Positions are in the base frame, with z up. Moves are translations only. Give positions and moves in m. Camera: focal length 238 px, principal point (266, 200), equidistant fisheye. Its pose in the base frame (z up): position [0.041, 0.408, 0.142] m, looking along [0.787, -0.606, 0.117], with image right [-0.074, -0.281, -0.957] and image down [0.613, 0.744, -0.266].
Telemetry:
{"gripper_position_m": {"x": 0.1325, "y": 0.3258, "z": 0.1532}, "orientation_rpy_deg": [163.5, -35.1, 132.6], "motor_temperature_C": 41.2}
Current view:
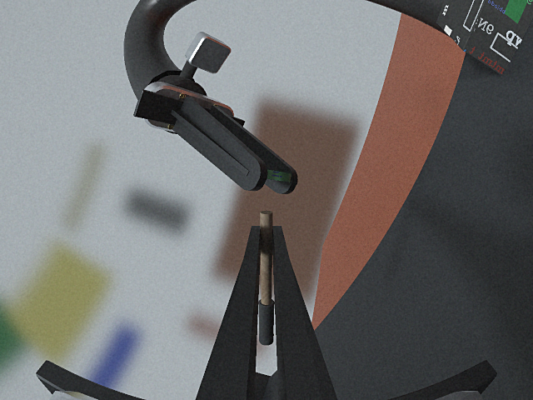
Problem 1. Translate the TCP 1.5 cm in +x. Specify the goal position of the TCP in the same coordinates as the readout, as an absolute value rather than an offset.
{"x": 0.1475, "y": 0.3258, "z": 0.1532}
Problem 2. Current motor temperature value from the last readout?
41.2 C
